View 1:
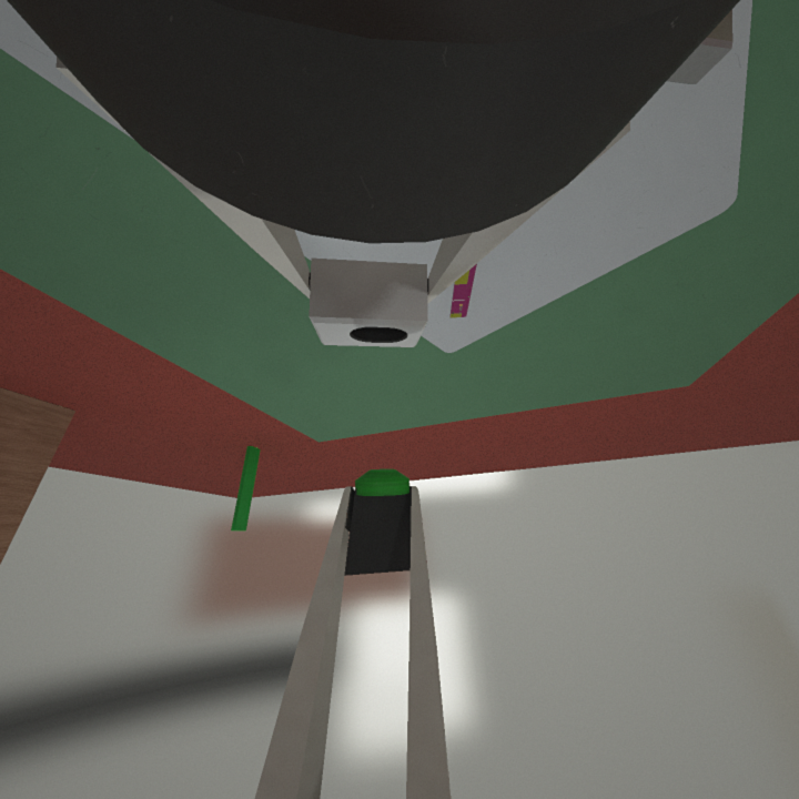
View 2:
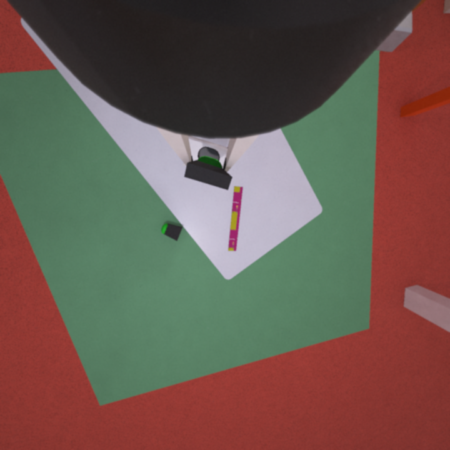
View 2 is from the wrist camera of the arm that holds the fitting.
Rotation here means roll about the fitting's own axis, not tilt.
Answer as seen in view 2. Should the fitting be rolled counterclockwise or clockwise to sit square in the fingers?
counterclockwise
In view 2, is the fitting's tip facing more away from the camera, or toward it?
away
